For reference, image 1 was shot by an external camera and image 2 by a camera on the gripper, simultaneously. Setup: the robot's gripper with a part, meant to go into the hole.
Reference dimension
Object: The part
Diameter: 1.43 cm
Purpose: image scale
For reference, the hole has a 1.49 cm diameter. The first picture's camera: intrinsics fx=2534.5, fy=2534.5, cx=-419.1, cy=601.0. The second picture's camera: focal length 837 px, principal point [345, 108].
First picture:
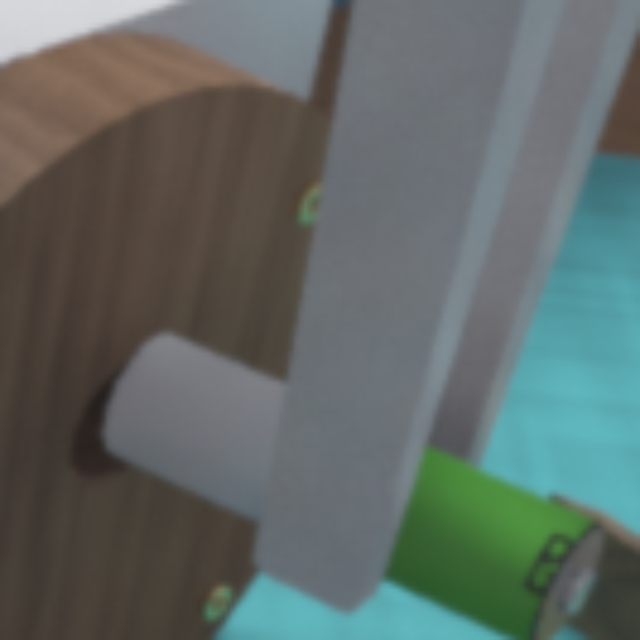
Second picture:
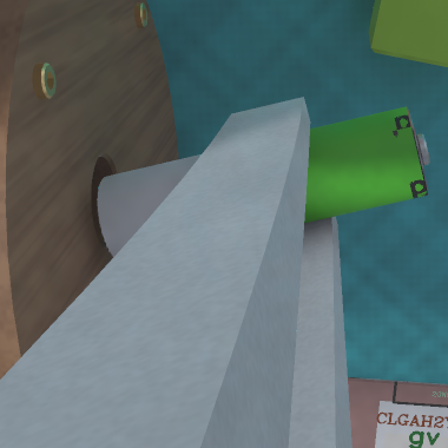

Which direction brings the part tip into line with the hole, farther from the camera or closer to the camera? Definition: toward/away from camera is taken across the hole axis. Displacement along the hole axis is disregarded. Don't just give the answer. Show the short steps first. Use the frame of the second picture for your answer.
The second picture: leading end at [114, 220], hole at [107, 201]
The first picture: leading end at [138, 393], hole at [120, 421]
Let g be the gap along the axis, d the offset away from the second picture's camera, and s the offset downward in the second picture
s ≈ 3.2 mm
In the second picture it looks 1.0 mm out along the axis: 0.96 g + 0.29 d = 1.0
In the first picture it looks -3.6 mm across the axis (down is positive): 0.96 d + 0.28 s = -3.6
Solving: g = 2.5 mm, d = -4.7 mm
Answer: Farther
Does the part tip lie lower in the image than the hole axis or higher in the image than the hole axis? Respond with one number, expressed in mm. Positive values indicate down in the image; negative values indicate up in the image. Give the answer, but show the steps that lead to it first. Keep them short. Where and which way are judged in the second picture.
Leading end at [114, 220], hole at [107, 201]
Gap along the axis ≈ 2.5 mm
Pushed straight in, it lands at [98, 221]
Its miss has a component of 19.5 px down in the image
Scale that way ≈ 6.16 px/mm
Offset = 19.5 / 6.16 = 3.2 mm
Answer: 3.2
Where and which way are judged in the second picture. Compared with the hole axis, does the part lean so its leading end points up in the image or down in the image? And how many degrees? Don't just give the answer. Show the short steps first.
Leading end at [114, 220]
50 mm back along its center line: [418, 150]
If it were straight, that would be at [425, 199]
The difference has a component of 49.5 px up in the image
At about 6.36 px/mm, that's 49.5 / 6.36 = 7.8 mm
Its rear end leans asin(7.8 / 50) = 9° that way, so its leading end points down in the image
Answer: Down, 9°
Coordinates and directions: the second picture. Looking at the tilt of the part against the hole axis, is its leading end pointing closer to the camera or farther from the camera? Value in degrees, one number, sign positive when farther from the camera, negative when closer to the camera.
4
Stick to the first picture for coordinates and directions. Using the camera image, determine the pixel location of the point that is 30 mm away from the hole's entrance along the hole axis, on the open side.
[336, 552]
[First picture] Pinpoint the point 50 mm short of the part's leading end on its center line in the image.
[569, 588]
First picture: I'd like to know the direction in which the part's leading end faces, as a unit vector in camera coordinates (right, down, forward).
[-0.74, -0.43, 0.52]
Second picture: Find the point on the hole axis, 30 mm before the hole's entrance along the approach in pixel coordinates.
[286, 189]
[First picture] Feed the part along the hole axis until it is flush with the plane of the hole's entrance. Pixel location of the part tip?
[121, 383]
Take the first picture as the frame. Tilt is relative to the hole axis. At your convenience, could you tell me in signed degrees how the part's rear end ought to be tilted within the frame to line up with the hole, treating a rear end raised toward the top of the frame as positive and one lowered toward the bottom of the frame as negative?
-6°
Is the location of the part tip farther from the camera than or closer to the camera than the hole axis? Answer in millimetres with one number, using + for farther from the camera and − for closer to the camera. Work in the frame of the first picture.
-4.3
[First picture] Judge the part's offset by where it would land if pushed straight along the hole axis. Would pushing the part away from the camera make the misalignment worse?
No
